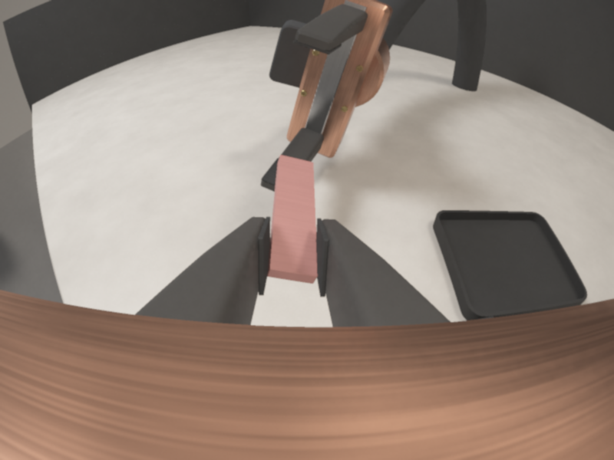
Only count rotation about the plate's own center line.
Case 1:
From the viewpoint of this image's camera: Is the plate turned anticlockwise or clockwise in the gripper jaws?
Clockwise
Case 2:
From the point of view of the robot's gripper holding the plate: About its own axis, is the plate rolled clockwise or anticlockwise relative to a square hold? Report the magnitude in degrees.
13 degrees clockwise
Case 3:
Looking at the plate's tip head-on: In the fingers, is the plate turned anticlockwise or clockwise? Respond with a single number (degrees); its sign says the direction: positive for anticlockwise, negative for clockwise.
13
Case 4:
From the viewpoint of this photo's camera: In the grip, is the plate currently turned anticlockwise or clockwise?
Clockwise
